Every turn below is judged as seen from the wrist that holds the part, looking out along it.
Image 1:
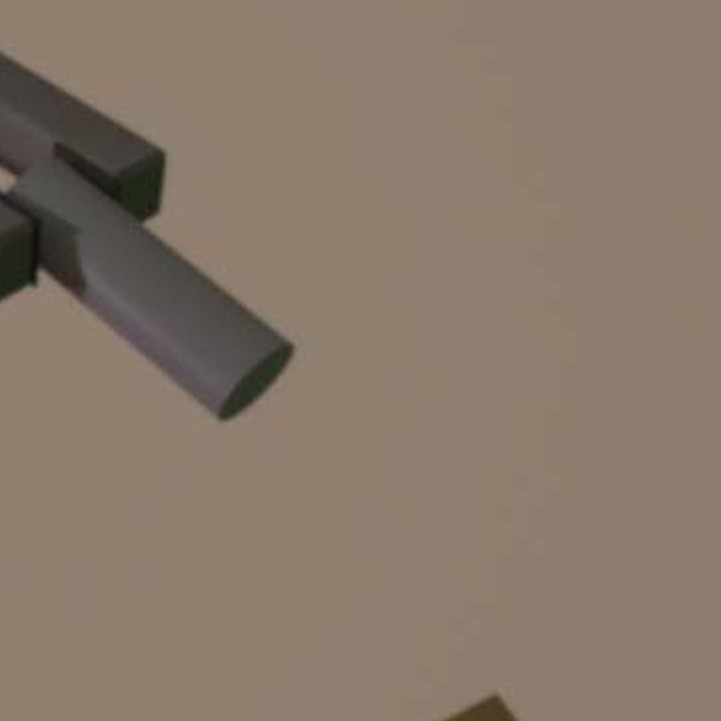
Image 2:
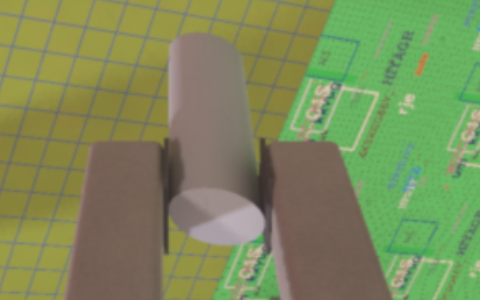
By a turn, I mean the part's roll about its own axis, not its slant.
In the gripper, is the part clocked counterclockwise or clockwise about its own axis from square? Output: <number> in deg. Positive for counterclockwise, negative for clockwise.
-20.3
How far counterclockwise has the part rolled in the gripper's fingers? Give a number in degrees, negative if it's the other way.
-20.3
